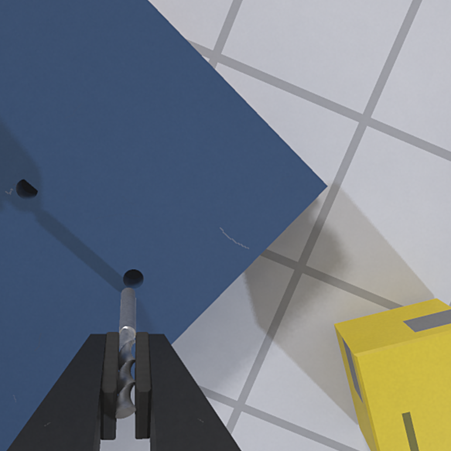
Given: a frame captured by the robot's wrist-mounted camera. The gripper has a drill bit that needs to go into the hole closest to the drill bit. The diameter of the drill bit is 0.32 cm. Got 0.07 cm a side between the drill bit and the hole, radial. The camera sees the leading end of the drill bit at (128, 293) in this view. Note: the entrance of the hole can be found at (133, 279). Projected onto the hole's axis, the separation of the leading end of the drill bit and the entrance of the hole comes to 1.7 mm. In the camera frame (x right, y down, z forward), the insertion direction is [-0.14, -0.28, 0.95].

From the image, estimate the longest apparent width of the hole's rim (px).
21
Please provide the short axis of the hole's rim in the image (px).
19
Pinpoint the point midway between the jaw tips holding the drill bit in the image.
(127, 353)
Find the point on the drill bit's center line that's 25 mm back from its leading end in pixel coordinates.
(127, 340)
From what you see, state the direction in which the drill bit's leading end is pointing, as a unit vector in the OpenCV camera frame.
[-0.14, -0.27, 0.95]
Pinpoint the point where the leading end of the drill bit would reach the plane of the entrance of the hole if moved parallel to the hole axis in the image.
(128, 291)
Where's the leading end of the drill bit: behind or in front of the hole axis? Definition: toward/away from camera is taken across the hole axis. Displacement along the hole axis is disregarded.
Behind
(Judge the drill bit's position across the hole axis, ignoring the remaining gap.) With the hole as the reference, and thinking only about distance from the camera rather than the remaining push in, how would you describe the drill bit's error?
Further from the camera than the target
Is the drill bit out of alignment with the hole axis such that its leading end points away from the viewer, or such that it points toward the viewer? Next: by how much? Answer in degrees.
1° away
